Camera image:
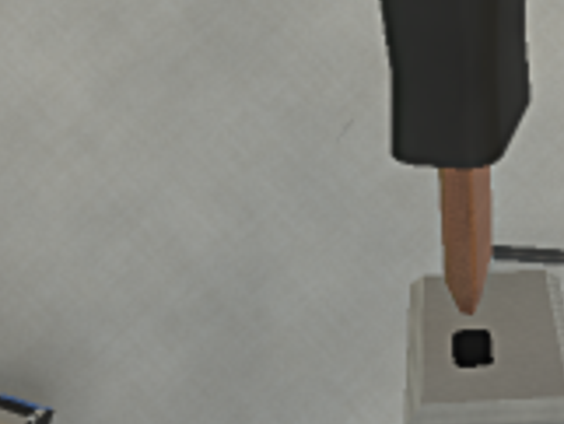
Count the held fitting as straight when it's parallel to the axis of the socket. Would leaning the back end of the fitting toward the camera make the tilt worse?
Yes
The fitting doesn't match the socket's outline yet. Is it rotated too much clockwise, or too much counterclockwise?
It's rotated too much clockwise.
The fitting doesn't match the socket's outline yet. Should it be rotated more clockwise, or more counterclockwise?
It should be rotated more counterclockwise.
